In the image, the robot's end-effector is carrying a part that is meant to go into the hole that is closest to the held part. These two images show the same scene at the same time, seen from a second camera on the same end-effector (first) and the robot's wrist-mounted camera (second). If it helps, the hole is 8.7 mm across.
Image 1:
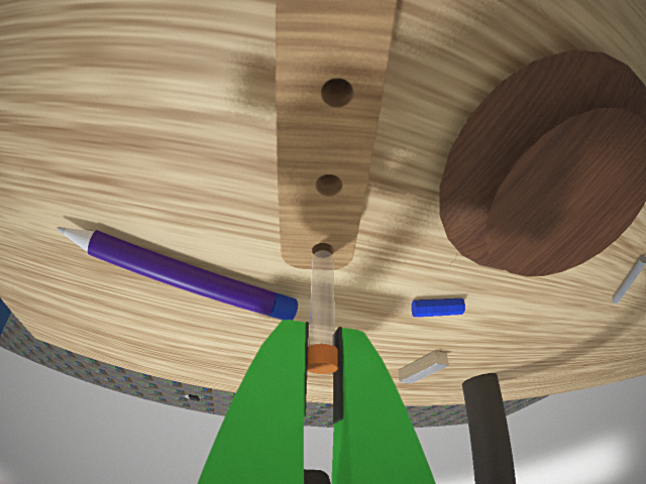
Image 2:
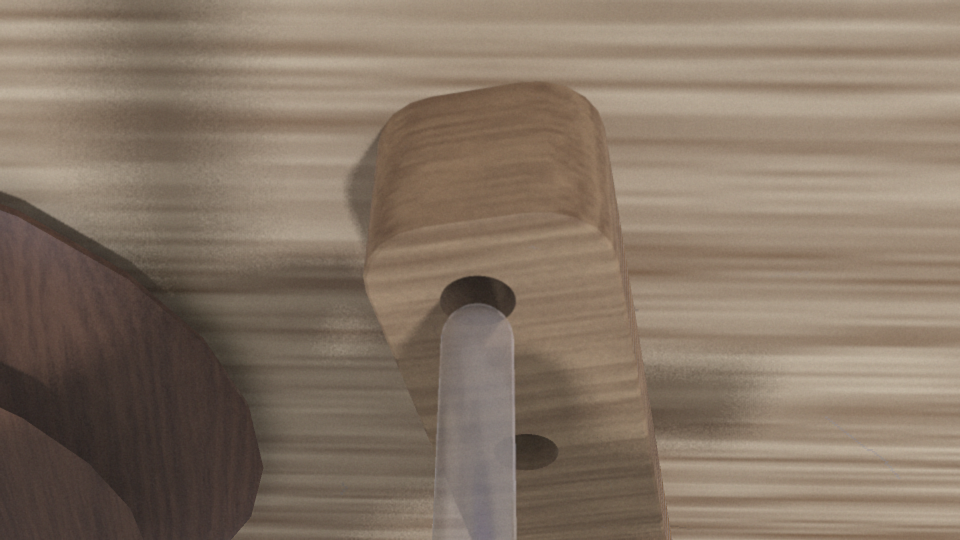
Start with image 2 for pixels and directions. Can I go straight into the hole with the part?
Yes. It's lined up and straight, so guide it straight in.
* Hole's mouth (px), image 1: (322, 250)
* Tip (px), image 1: (323, 253)
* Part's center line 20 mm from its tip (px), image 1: (322, 297)
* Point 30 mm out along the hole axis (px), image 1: (322, 318)
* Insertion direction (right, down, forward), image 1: [0.01, -0.73, 0.68]
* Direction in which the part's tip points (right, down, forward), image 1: [0.01, -0.73, 0.68]
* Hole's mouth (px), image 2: (478, 301)
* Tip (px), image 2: (477, 312)
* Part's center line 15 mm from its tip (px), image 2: (476, 422)
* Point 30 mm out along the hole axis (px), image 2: (473, 538)
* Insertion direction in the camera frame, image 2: [0.01, -0.73, 0.68]
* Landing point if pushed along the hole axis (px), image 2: (477, 302)
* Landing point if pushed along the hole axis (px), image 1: (323, 250)
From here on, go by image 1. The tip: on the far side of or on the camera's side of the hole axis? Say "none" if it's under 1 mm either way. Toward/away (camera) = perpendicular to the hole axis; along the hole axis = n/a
none
